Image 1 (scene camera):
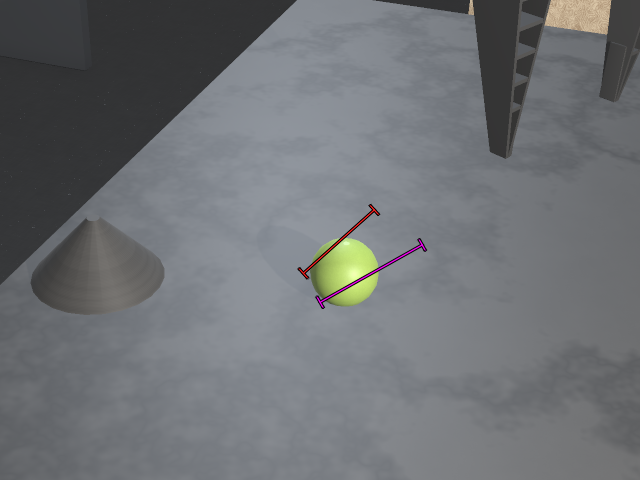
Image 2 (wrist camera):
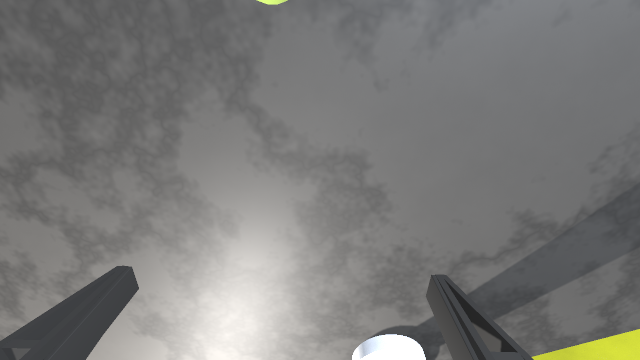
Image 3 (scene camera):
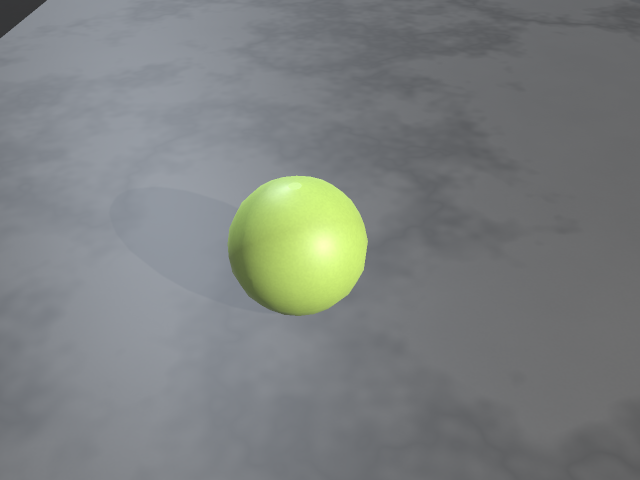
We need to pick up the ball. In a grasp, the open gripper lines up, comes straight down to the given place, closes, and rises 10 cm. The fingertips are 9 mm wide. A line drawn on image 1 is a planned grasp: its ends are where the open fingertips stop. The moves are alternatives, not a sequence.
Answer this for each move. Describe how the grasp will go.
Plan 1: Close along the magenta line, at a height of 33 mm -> The fingers miss it, and close on air.
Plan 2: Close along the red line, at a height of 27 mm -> A finger catches its edge, and pushes it aside.
